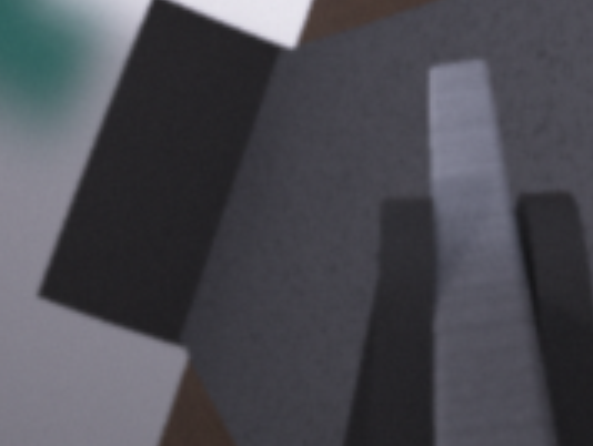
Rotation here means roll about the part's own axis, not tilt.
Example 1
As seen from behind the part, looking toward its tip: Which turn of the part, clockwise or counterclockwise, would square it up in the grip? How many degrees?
9.5° clockwise
